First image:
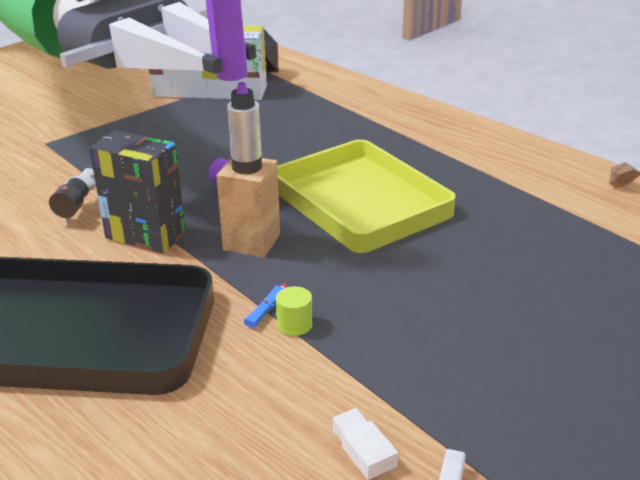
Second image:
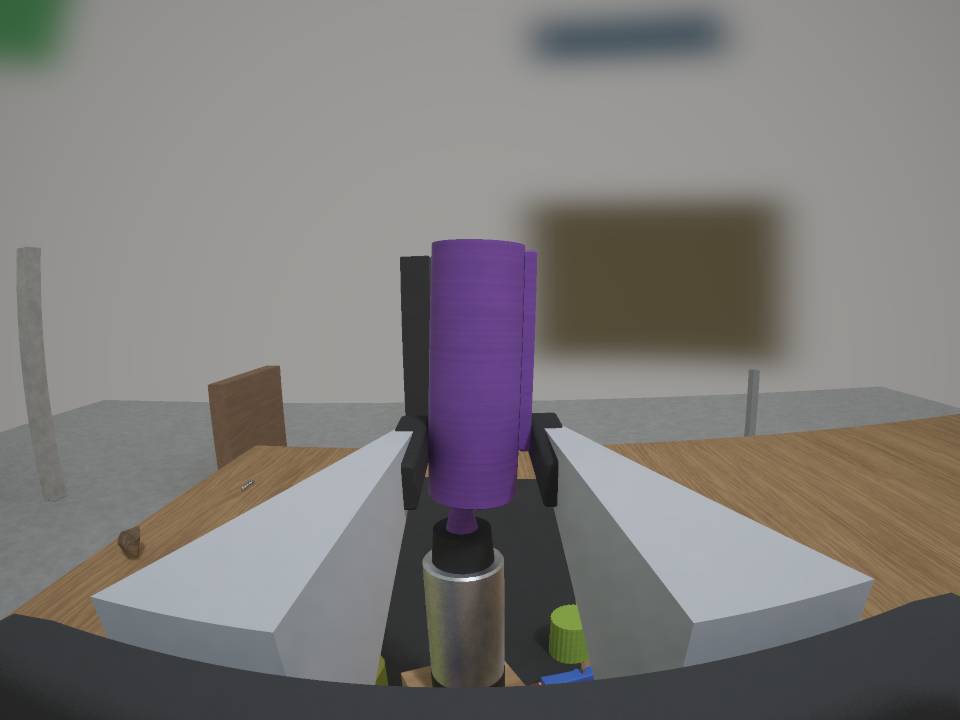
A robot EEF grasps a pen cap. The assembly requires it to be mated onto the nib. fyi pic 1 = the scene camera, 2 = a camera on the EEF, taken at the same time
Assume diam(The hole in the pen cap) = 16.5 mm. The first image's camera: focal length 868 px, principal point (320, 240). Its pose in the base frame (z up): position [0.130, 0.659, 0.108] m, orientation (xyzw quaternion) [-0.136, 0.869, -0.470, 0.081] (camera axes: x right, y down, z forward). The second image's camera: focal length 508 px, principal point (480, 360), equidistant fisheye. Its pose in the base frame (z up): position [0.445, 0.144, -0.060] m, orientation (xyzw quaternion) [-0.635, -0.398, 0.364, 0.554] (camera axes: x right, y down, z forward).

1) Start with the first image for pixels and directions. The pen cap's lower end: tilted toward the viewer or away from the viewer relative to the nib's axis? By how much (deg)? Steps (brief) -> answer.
If it were straight, the pen cap would be seen about 68° from end-on
It's seen about 66° from end-on
Its top leans 68 - 66 = 2° toward the viewer, so its lower end points away from the viewer
=> away, 2°
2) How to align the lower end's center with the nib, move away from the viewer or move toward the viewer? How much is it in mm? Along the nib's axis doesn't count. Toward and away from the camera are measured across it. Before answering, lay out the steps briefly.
The first image: lower end at (232, 74), nib at (241, 83)
The second image: lower end at (472, 493), nib at (461, 505)
Let g be the gap along the axis, d the offset away from the first image's camera, and s the offset to the right in the first image
s ≈ -5.5 mm
In the first image it looks 5.5 mm out along the axis: 0.92 g + 0.39 d = 5.5
In the second image it looks 2.6 mm across the axis (right is positive): -0.69 d - 0.72 s = 2.6
Solving: g = 5.1 mm, d = 2.0 mm
=> toward, 2.0 mm
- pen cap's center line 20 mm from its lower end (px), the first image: (229, 44)
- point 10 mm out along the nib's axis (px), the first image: (240, 68)
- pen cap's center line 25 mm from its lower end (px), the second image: (475, 383)
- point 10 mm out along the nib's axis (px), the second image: (459, 465)
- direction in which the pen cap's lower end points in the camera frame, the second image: [-0.03, 0.99, 0.12]
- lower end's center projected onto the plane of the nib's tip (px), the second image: (472, 513)
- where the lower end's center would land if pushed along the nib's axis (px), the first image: (232, 82)
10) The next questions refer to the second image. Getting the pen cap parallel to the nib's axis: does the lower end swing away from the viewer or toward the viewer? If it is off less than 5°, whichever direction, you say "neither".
neither
